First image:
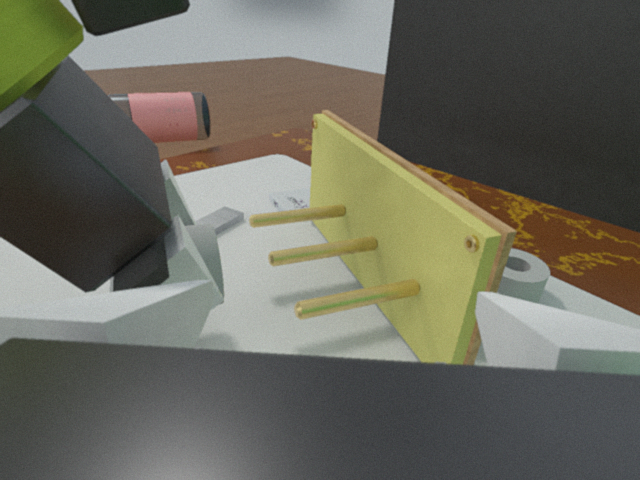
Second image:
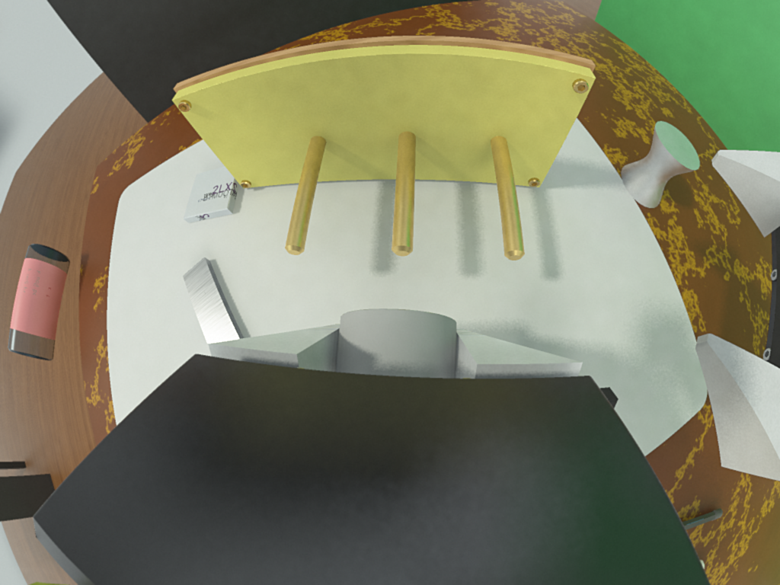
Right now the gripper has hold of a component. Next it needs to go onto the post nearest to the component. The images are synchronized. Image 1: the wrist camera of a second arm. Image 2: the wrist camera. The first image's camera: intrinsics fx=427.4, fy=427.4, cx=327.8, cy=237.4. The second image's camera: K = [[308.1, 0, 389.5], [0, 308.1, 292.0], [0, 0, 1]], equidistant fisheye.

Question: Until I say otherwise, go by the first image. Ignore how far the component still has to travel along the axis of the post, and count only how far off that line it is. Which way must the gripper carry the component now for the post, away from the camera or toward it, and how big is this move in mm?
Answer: Away from the camera, 1.6 mm.
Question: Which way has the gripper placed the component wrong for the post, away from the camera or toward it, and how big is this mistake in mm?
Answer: Toward the camera, 1.6 mm.
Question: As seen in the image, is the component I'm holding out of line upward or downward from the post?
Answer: upward
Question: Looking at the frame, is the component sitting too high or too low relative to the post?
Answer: Too high
